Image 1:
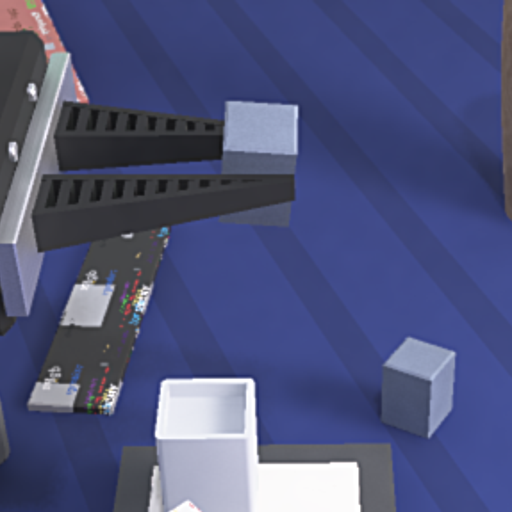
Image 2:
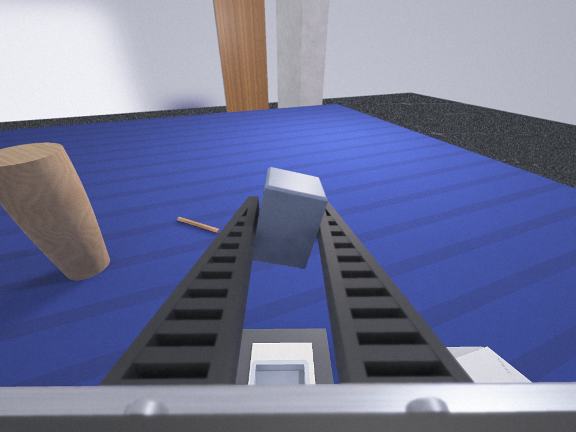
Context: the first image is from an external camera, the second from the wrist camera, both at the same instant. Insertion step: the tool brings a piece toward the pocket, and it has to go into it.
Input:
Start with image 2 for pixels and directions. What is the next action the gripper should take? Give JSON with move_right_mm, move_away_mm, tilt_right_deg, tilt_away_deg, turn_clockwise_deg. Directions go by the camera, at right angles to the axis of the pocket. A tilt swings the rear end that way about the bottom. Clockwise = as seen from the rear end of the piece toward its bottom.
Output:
{"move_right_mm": -1.5, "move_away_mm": -18.5, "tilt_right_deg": -13, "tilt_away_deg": -5, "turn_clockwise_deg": 0}
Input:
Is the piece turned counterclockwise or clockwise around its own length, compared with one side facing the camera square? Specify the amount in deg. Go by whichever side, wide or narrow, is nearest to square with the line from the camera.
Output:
8 degrees counterclockwise
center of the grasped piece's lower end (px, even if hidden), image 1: (254, 202)
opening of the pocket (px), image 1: (205, 408)
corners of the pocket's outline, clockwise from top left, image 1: (168, 383), (246, 382), (244, 433), (162, 434)
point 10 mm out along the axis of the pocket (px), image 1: (203, 383)
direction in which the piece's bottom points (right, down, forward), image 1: [-0.07, 0.60, 0.80]
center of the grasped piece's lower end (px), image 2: (278, 249)
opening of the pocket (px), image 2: (279, 391)
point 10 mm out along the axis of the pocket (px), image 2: (279, 382)
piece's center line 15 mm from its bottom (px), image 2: (286, 216)
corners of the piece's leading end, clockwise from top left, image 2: (257, 233), (299, 240), (302, 268), (252, 260)
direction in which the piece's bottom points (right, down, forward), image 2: [-0.23, 0.86, 0.46]
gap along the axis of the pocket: 76.2 mm
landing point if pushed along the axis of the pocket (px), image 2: (281, 353)
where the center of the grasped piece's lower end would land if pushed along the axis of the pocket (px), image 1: (263, 408)
